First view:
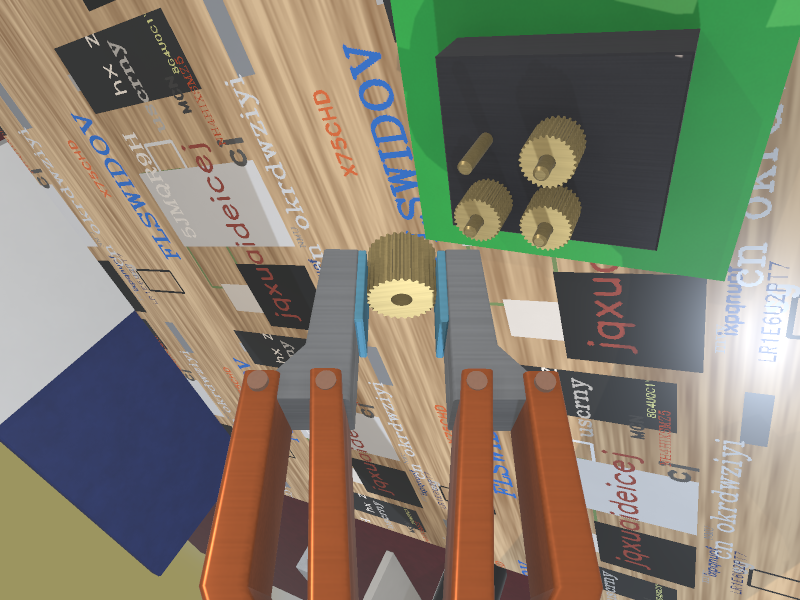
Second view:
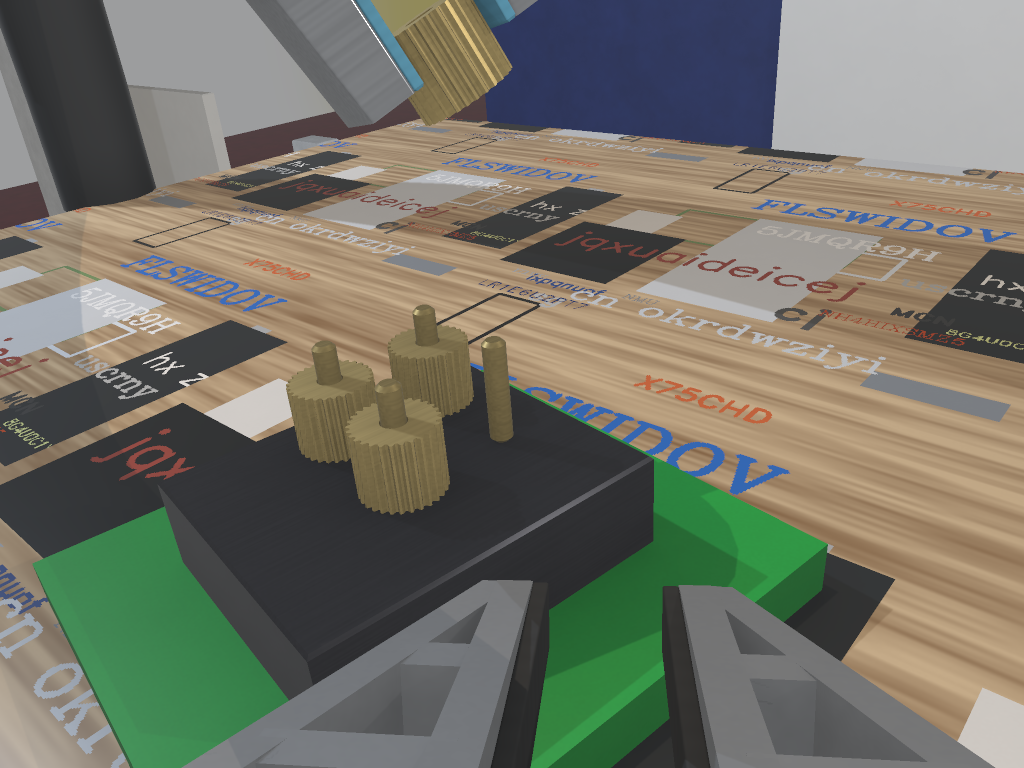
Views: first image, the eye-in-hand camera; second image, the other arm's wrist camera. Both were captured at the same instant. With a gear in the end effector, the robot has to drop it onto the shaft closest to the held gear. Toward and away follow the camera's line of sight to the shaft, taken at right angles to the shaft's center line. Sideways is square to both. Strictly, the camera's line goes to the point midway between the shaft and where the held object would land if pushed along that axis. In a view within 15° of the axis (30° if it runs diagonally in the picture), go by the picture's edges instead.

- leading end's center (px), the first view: (401,253)
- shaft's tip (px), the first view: (463,169)
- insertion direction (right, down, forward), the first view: [0.43, -0.63, 0.64]
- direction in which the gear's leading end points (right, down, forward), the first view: [0.00, -0.83, 0.56]
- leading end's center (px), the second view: (468,95)
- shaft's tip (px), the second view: (493,339)
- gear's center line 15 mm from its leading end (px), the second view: (422,22)
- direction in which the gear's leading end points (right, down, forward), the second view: [0.53, 0.73, 0.43]
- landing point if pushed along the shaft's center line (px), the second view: (490,337)
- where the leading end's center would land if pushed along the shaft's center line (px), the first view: (463,171)
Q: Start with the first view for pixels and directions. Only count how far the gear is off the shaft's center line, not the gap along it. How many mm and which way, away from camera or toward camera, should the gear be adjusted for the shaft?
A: 1.0 mm toward the camera.
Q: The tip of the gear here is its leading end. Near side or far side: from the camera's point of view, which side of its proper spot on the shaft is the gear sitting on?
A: Far side
